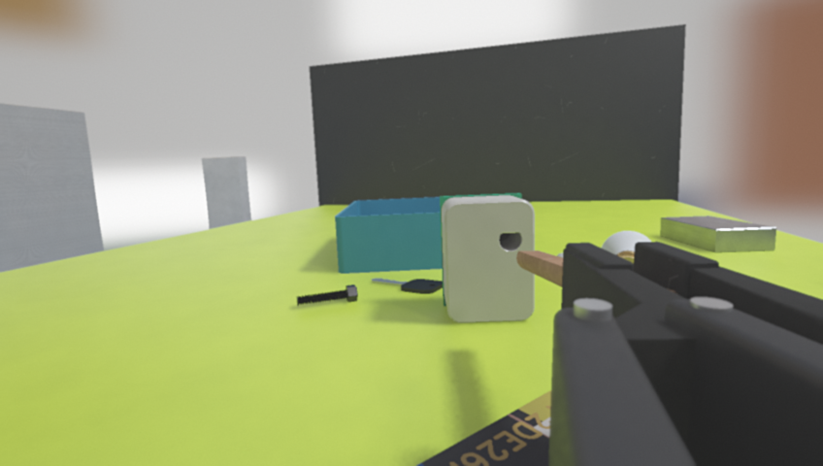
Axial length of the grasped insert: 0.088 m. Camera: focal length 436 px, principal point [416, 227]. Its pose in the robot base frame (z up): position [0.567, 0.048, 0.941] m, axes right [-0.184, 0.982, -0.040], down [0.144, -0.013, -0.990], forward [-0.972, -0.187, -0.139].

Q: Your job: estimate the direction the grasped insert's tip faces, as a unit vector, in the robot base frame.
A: [-0.97, -0.23, -0.09]

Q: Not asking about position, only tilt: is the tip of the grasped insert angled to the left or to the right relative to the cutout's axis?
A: left

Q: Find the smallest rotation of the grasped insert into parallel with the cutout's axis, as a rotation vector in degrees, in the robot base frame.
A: [-1, 5, -3]

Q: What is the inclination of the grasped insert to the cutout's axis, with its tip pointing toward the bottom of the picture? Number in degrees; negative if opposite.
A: 6

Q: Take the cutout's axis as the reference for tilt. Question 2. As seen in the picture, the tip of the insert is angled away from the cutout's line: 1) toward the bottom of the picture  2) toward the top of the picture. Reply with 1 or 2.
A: 1

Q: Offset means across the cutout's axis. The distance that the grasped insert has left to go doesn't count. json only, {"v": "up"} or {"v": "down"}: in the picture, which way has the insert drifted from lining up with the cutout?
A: {"v": "down"}

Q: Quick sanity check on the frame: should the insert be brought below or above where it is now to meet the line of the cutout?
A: Above

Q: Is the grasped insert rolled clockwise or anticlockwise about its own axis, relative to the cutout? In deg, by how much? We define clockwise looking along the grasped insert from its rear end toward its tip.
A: 1 deg clockwise

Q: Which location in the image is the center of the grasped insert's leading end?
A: [528, 257]

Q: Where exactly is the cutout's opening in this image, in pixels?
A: [510, 239]

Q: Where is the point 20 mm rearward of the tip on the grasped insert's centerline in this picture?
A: [545, 264]

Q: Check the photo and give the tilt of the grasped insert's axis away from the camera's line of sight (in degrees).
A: 18

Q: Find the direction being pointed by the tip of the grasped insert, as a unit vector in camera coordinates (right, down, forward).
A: [-0.04, -0.04, 1.00]

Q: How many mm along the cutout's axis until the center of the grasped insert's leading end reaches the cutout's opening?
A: 36 mm

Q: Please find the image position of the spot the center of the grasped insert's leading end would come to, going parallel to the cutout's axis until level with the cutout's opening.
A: [510, 242]
